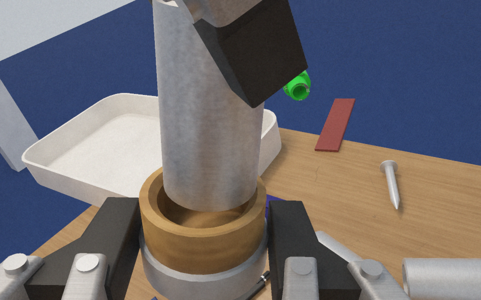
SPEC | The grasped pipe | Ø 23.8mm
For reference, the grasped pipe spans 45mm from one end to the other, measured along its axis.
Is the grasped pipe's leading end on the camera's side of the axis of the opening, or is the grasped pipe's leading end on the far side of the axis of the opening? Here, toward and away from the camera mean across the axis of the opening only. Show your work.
Tip at (210, 181), opening at (203, 189)
Gap along the axis ≈ 2.0 mm
Pushed straight in, it lands at (210, 187)
Its miss has a component of 1.8 px away from the camera
Scale that way ≈ 2.42 px/mm
Offset = 1.8 / 2.42 = 0.7 mm
So: Far side
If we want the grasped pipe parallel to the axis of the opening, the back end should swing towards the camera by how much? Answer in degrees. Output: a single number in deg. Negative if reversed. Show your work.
If it were straight, the grasped pipe would be seen about 52° from end-on
It's seen about 54° from end-on
Its back end leans 54 - 52 = 2° away from the camera, so its tip points towards the camera
So: 2
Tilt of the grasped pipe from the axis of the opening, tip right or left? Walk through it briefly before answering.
Tip at (210, 181)
30 mm back along its center line: (212, 69)
If it were straight, that would be at (208, 71)
The difference has a component of 4.1 px right
At about 4.64 px/mm, that's 4.1 / 4.64 = 0.9 mm
Its back end leans asin(0.9 / 30) = 2° that way, so its tip points left
So: Left
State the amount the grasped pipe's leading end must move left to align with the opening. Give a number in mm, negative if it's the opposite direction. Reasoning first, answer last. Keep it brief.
Tip at (210, 181), opening at (203, 189)
Gap along the axis ≈ 2.0 mm
Pushed straight in, it lands at (210, 187)
Its miss has a component of 7.2 px right
Scale that way ≈ 3.88 px/mm
Offset = 7.2 / 3.88 = 1.9 mm
So: 1.9
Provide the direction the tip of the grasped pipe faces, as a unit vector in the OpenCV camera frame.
[-0.06, 0.86, 0.51]
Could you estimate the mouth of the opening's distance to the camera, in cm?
9.9 cm
